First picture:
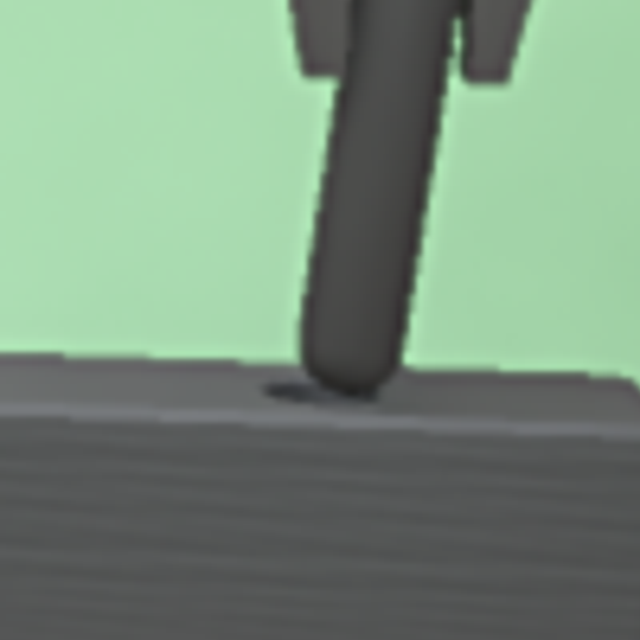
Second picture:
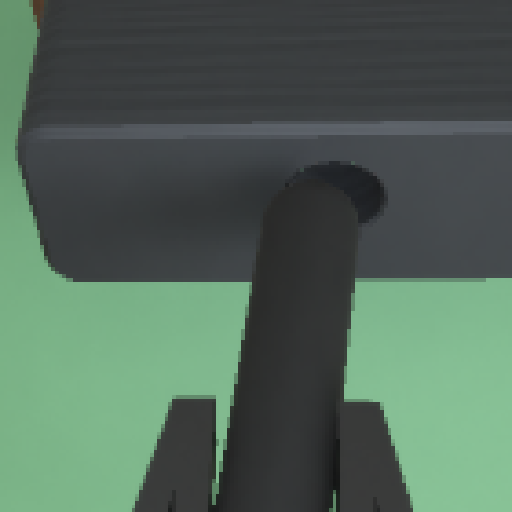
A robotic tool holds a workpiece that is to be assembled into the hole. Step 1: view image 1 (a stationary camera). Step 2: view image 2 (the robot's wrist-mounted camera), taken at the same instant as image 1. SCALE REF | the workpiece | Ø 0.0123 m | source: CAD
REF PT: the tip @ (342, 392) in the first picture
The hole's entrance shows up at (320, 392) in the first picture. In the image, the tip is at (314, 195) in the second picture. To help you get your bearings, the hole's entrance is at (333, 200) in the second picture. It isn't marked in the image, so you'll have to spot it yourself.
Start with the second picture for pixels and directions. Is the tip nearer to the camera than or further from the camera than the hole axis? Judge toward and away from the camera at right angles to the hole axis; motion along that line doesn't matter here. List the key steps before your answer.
The second picture: tip at (314, 195), hole at (333, 200)
The first picture: tip at (342, 392), hole at (320, 392)
Let g be the gap along the axis, d the offset away from the second picture's camera, and s the offset to the right in the second picture
s ≈ -2.4 mm
In the second picture it looks -0.5 mm out along the axis: 0.72 g + 0.7 d + 0.01 s = -0.5
In the first picture it looks 0.1 mm out along the axis: 0.98 g + 0.21 d - 0.03 s = 0.1
Solving: g = 0.2 mm, d = -0.9 mm
So: Nearer
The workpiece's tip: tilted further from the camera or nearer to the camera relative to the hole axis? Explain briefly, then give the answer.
If it were straight, the workpiece would be seen about 46° from end-on
It's seen about 44° from end-on
Its rear end leans 46 - 44 = 2° nearer to the camera, so its tip points further from the camera
So: Further
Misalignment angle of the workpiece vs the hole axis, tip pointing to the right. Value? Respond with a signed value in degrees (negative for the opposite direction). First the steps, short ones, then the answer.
Tip at (314, 195)
30 mm back along its center line: (290, 380)
If it were straight, that would be at (312, 387)
The difference has a component of 21.8 px to the left
At about 8.82 px/mm, that's 21.8 / 8.82 = 2.5 mm
Its rear end leans asin(2.5 / 30) = 5° that way, so its tip points to the right
So: +5
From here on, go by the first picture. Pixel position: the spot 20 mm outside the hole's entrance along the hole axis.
(331, 217)
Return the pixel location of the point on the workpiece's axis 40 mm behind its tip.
(398, 43)
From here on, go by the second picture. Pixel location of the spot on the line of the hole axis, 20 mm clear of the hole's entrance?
(333, 322)
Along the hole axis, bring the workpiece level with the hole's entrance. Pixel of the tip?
(315, 194)
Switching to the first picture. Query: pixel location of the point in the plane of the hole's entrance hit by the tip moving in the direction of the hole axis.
(342, 395)
